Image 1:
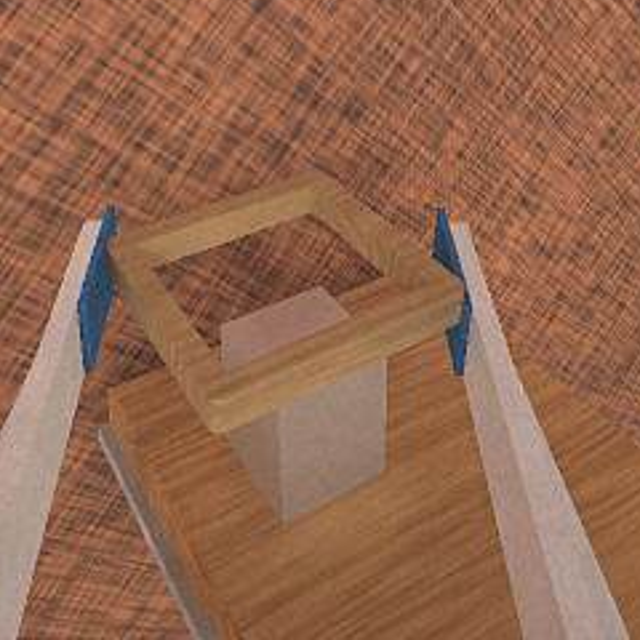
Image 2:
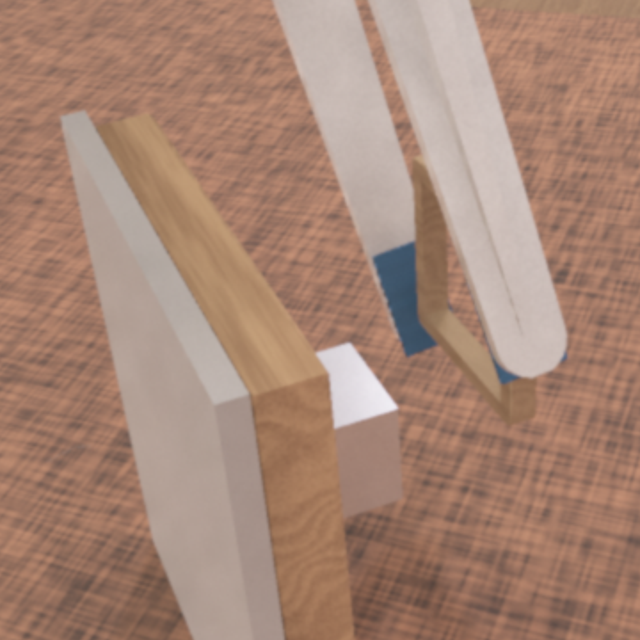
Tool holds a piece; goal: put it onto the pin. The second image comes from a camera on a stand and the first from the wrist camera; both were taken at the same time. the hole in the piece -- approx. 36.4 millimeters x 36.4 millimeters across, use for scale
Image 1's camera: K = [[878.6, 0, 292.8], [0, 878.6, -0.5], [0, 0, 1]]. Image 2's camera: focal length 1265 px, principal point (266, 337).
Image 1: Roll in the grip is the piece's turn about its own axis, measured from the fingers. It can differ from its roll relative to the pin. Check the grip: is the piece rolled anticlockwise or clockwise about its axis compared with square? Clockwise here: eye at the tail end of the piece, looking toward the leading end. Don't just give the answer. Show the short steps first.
Across its leading end, its midline runs from (151, 343) to (386, 250)
Square in the fingers, that would run from (143, 298) to (411, 288)
So it's rolled about 30° anticlockwise
Final answer: Anticlockwise
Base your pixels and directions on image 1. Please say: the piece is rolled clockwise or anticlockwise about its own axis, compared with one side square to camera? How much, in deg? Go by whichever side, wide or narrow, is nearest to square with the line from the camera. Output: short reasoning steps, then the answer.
Across its leading end, its midline runs from (151, 343) to (386, 250)
Square to the camera, that would run from (142, 301) to (410, 285)
So it's rolled about 28° anticlockwise
Final answer: Anticlockwise, 28°
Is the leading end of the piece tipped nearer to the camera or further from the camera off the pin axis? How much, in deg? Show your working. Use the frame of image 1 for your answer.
Leading end at (277, 293)
10 mm back along its center line: (274, 242)
If it were straight, that would be at (275, 242)
The difference has a component of 0.0 px nearer to the camera
At about 3.5 px/mm, that's 0.0 / 3.5 = 0.0 mm
Its tail end leans asin(0.0 / 10) = 0° that way
Final answer: 0°
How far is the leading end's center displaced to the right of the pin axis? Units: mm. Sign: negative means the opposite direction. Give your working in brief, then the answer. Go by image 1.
Leading end at (277, 293), pin at (301, 338)
Gap along the axis ≈ 26.8 mm
Pushed straight on, it lands at (282, 418)
Its miss has a component of 21.4 px to the left
Scale that way ≈ 5.25 px/mm
Offset = 21.4 / 5.25 = 4.1 mm
Final answer: -4.1
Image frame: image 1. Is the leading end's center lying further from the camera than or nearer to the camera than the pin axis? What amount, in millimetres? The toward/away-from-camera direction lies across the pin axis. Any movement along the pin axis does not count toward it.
Nearer, 20.9 mm
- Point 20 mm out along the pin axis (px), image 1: (298, 253)
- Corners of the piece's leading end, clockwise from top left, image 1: (104, 269), (320, 194), (469, 320), (213, 440)
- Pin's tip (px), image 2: (376, 420)
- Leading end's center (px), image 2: (460, 290)
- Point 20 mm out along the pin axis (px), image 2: (461, 392)
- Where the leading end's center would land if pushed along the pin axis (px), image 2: (346, 324)
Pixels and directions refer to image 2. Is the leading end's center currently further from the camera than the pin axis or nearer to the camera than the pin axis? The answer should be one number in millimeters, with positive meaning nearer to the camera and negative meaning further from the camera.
0.0
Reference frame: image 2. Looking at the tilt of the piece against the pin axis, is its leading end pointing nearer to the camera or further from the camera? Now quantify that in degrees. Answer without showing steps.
0°
